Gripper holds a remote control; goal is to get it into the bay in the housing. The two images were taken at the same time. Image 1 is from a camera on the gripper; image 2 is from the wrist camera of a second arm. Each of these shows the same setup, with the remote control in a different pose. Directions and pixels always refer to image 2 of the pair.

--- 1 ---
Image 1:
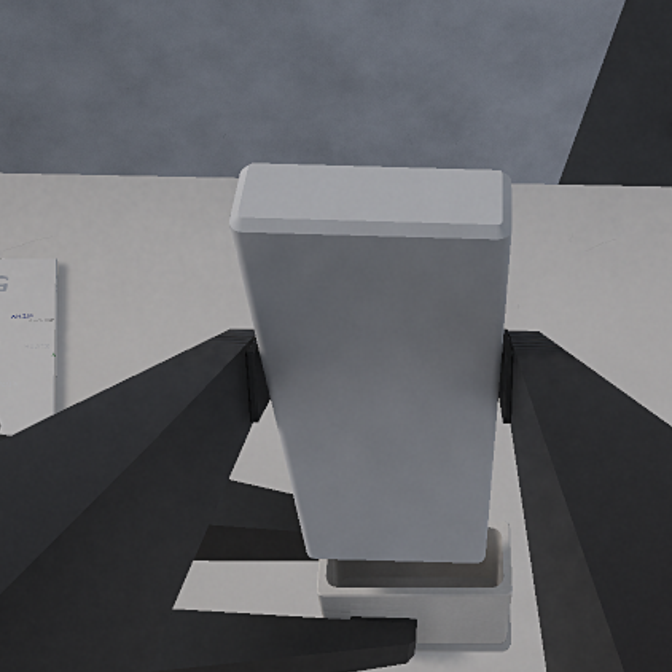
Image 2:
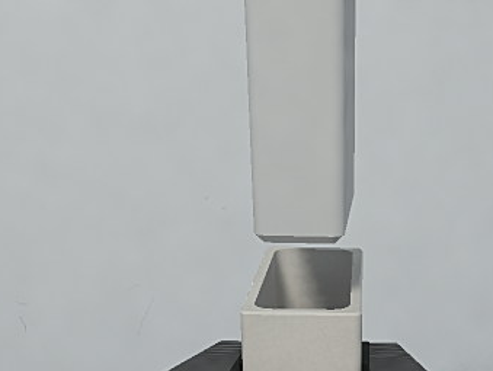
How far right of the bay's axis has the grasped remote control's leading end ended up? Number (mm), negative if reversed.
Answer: 0.3

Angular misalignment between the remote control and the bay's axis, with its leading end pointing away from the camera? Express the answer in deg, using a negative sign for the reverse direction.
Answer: 0

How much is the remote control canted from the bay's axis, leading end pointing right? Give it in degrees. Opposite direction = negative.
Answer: 0

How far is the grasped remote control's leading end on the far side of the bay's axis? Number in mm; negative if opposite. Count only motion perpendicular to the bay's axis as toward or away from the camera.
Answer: -3.9
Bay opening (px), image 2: (308, 275)
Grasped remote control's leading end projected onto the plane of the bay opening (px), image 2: (310, 281)

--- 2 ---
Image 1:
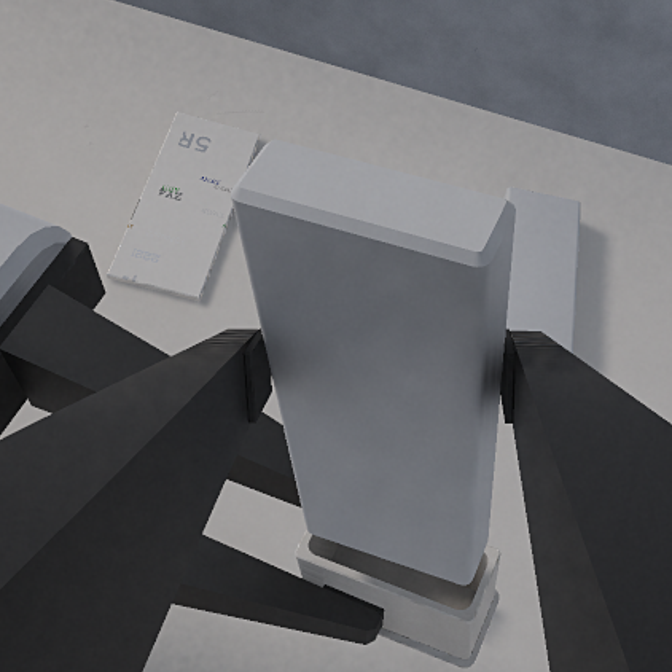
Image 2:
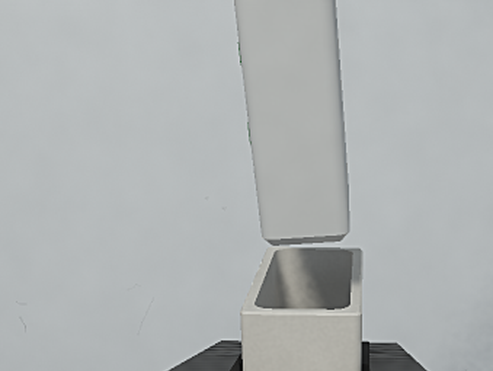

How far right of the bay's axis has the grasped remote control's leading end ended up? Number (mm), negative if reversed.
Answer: 0.5

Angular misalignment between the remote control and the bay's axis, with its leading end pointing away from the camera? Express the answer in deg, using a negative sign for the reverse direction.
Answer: 2

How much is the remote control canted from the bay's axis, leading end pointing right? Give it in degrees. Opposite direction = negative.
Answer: 4

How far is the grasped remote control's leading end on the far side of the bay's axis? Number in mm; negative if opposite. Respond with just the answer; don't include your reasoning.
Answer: 0.3
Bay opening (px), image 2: (308, 275)
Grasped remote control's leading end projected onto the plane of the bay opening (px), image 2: (311, 275)

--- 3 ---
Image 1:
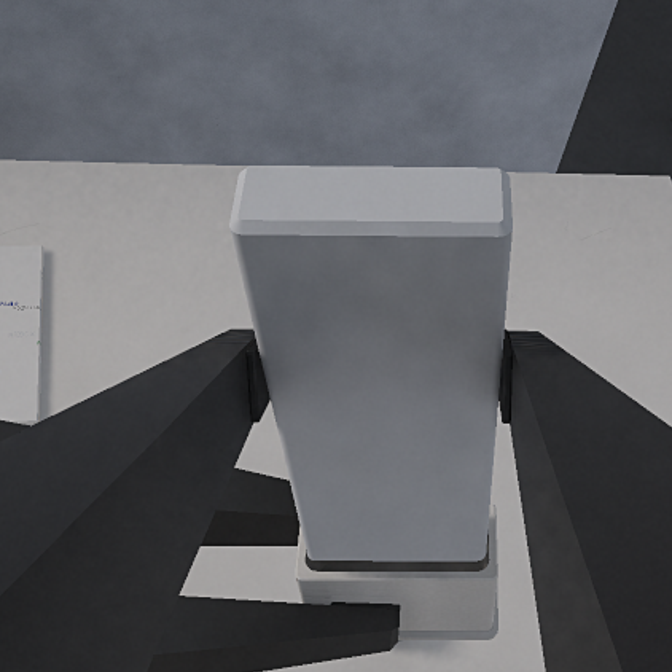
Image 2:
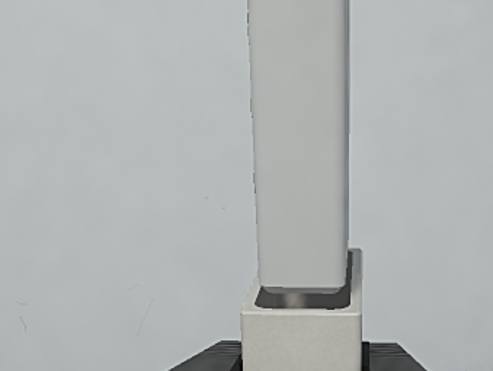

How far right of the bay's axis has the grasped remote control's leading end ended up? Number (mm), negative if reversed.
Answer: 0.0

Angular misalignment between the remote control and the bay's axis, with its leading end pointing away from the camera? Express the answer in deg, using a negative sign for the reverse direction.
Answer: 0

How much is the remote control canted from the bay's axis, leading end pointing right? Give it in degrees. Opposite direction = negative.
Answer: 0

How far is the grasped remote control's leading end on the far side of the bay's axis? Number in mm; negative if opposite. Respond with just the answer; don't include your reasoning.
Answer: 0.0
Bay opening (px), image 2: (308, 275)
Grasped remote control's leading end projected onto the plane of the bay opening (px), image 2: (308, 275)

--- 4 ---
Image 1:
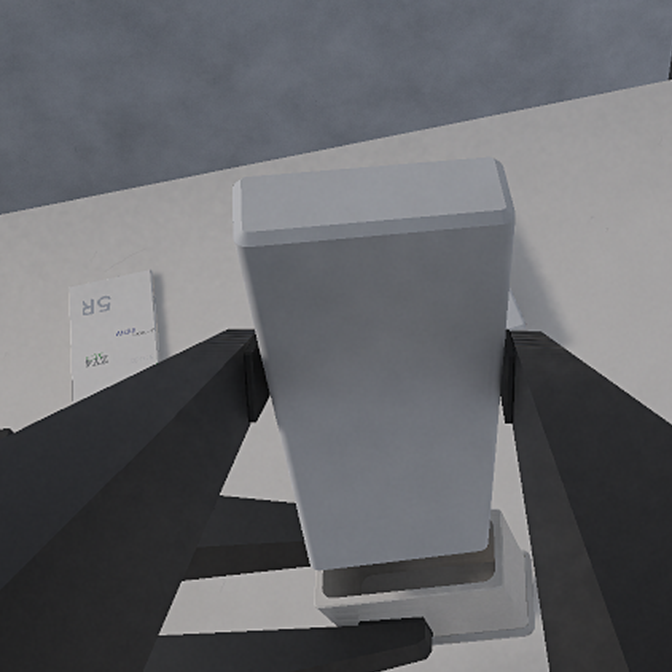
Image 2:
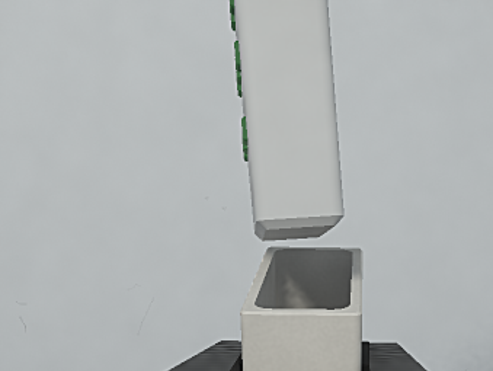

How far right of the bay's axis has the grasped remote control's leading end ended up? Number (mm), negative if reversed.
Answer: -2.3

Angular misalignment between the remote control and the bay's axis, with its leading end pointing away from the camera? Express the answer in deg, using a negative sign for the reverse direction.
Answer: -16

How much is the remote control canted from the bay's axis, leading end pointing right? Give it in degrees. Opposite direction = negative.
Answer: 4

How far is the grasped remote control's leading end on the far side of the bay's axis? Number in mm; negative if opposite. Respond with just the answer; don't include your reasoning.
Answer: 0.2
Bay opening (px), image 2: (308, 275)
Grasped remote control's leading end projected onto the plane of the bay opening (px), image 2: (296, 275)
